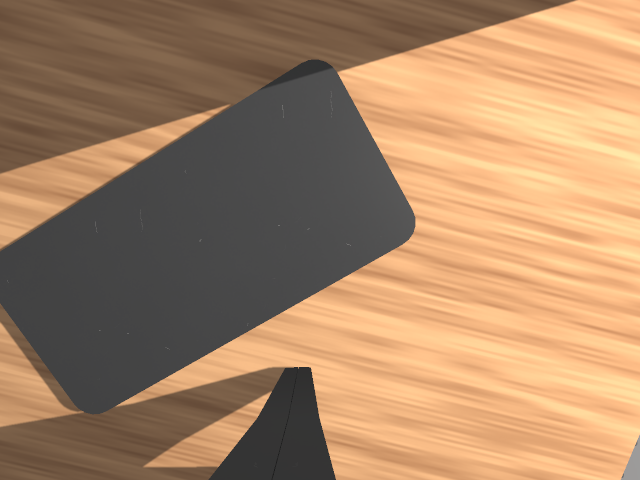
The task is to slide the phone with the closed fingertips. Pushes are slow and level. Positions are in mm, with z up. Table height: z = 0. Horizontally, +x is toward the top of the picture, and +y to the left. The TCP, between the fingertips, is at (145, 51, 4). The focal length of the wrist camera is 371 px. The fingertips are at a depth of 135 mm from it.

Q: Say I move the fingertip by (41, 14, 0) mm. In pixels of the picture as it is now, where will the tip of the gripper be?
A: (256, 261)

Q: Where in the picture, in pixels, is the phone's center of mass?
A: (200, 248)

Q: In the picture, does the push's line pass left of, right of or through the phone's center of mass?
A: Right of it

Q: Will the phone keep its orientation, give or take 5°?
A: No.
